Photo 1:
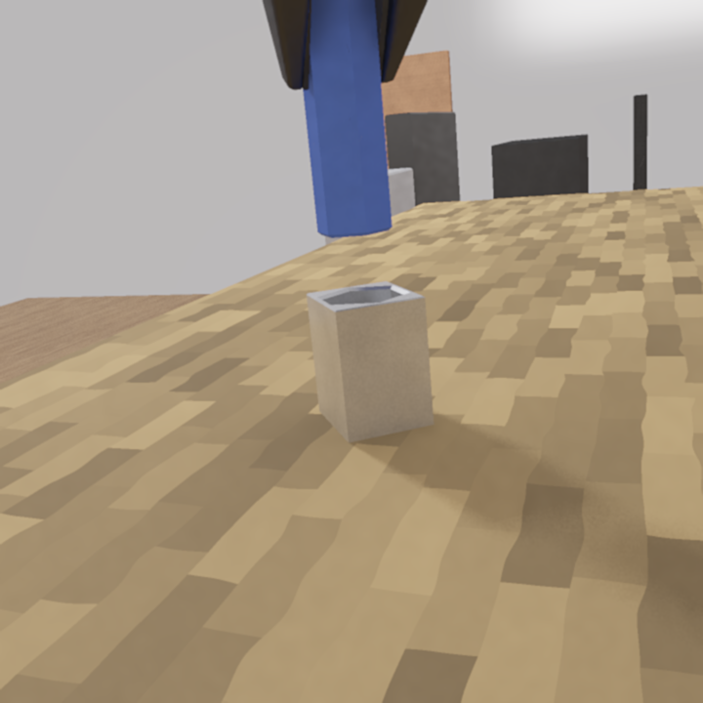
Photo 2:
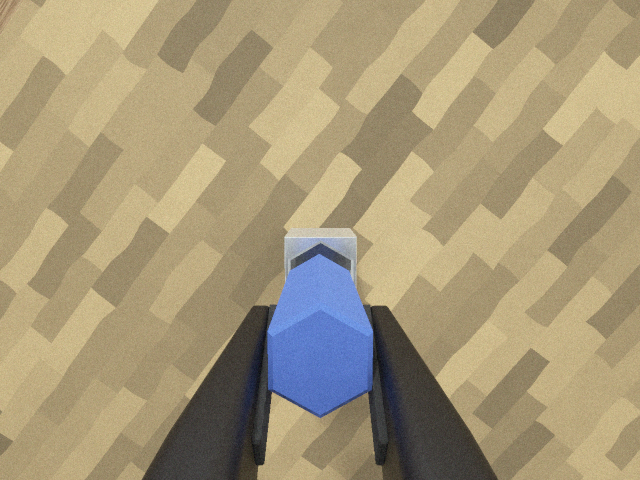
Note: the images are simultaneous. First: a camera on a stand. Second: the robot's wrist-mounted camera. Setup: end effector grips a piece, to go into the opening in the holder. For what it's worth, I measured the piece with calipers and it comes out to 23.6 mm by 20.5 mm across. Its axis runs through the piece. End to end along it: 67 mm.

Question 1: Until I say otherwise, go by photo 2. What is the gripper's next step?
It's lined up and straight, so push it straight in.
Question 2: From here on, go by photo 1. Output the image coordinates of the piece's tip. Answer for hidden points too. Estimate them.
[354, 233]
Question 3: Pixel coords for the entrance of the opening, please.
[362, 294]
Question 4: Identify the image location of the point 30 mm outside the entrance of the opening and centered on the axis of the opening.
[354, 198]
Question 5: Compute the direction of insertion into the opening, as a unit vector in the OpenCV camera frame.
[0.09, 0.96, 0.27]
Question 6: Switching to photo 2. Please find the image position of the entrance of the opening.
[320, 277]
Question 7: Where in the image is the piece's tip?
[319, 286]
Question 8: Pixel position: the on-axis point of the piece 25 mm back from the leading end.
[319, 305]
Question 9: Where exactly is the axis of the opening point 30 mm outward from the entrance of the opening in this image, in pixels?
[321, 296]
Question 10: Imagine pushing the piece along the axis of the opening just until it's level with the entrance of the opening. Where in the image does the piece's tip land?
[319, 275]
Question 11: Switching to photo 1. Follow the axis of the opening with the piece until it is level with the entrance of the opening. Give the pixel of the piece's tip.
[360, 294]
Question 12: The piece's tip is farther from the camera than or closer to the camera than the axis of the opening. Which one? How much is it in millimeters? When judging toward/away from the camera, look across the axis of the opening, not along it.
0.5 mm farther
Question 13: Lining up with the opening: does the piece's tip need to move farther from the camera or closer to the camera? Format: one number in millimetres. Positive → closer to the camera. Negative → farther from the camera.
0.5
